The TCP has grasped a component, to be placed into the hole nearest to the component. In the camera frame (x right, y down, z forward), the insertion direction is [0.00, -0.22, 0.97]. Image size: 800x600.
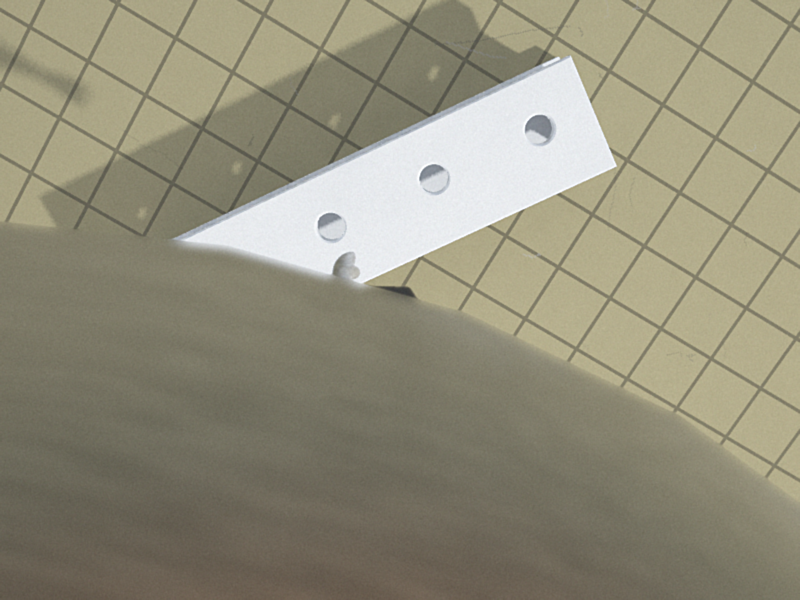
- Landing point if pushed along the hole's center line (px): [354, 241]
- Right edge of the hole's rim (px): [345, 227]
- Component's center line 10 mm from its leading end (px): [345, 273]
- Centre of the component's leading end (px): [348, 263]
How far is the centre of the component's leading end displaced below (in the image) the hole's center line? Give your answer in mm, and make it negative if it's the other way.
3.4
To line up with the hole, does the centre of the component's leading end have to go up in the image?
Yes
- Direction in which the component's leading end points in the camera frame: [0.00, -0.22, 0.97]
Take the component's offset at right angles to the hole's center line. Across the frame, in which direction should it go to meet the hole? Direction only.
left
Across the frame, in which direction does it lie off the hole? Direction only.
right
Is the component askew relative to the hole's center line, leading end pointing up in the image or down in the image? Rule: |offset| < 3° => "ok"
ok
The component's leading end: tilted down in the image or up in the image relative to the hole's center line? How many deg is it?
0°
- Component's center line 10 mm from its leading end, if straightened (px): [345, 273]
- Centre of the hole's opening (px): [330, 227]
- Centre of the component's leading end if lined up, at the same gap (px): [320, 248]
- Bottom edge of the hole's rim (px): [330, 241]
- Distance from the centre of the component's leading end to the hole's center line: 6.7 mm
